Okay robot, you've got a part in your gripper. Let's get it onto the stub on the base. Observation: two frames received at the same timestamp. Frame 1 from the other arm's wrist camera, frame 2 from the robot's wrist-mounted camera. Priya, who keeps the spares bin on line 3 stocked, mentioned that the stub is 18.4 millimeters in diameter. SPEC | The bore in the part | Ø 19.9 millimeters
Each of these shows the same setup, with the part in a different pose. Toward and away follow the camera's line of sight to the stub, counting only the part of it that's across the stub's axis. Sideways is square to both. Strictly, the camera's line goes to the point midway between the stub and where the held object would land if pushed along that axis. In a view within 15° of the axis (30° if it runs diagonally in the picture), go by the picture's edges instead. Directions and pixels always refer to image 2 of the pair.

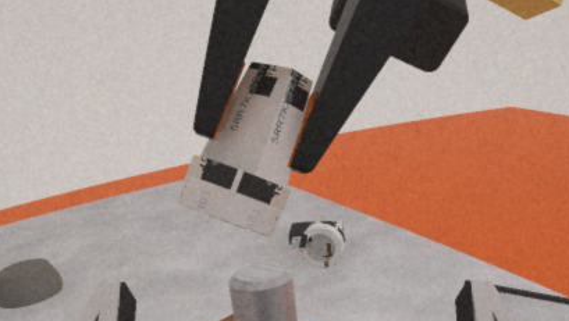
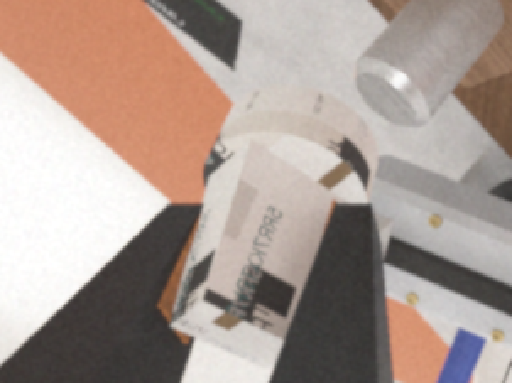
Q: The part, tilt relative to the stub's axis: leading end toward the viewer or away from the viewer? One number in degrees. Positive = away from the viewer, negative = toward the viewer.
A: 28
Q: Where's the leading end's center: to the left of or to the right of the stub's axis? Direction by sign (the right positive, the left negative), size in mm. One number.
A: -6.2
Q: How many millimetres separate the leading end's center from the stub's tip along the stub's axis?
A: 16.6 mm

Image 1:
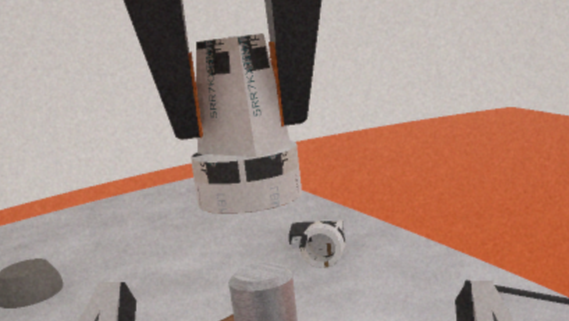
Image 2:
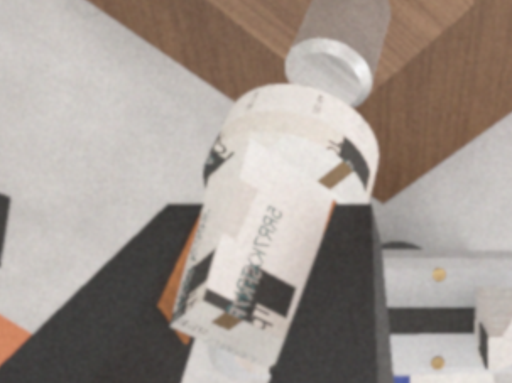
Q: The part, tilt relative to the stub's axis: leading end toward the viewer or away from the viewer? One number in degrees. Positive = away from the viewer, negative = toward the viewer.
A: 0
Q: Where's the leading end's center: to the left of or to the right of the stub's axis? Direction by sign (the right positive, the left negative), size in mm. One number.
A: 0.0
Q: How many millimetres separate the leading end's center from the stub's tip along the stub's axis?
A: 21.4 mm
